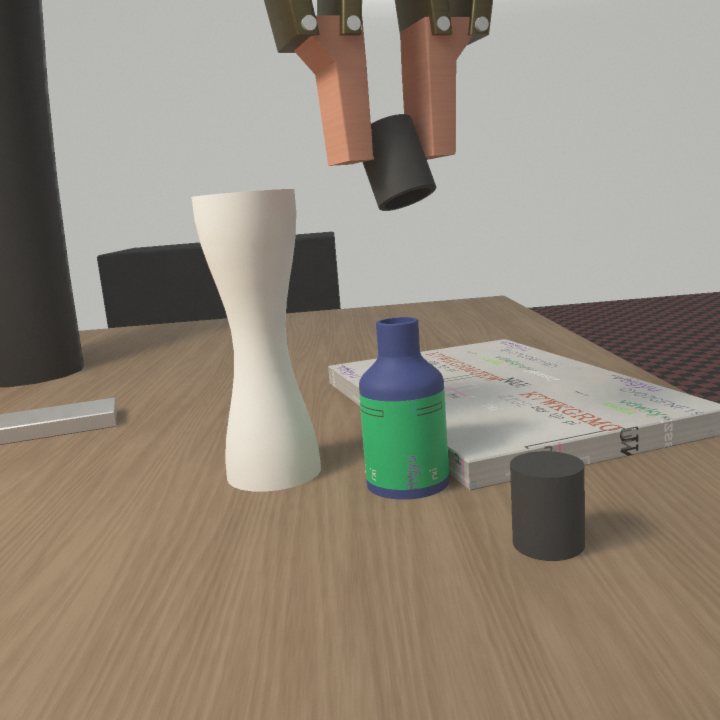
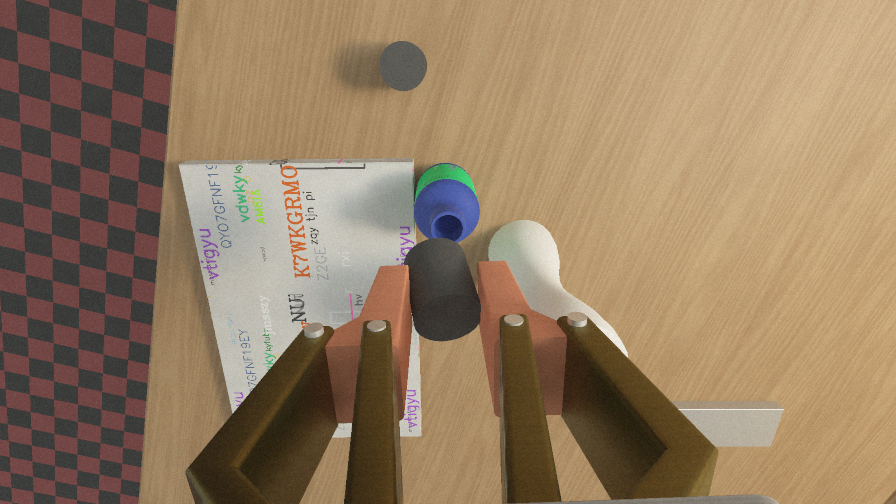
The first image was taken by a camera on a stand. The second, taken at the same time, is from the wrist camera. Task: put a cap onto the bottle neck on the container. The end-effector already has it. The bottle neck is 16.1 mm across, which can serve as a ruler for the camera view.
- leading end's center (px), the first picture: [407, 198]
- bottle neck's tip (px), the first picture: [396, 320]
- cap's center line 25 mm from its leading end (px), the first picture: [384, 134]
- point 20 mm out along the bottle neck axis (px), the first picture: [393, 267]
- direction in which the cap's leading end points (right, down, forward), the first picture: [0.33, 0.94, -0.06]
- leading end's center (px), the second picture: [434, 261]
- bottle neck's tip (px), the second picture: [448, 228]
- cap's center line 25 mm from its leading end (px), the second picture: [447, 314]
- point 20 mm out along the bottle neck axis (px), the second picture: [449, 245]
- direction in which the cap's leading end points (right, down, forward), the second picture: [-0.17, -0.65, 0.74]
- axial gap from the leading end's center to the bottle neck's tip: 44.4 mm
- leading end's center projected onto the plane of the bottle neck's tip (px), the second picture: [434, 221]
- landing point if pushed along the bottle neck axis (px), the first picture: [415, 319]

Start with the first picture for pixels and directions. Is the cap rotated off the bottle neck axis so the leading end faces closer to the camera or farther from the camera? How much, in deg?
closer, 15°

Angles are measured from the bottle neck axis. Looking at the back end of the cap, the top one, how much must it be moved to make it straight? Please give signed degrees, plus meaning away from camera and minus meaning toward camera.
-15°

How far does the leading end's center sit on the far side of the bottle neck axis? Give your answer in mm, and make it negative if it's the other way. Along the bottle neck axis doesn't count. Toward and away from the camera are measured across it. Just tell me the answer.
-1.2

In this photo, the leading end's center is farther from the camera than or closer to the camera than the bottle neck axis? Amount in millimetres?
closer, 1.2 mm

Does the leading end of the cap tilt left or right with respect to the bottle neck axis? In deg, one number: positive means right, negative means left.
+16

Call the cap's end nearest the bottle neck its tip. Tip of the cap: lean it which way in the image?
Left

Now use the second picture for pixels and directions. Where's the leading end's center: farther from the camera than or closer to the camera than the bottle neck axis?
closer

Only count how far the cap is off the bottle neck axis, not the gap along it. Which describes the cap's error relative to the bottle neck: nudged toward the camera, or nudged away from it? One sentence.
It's nudged toward the camera.
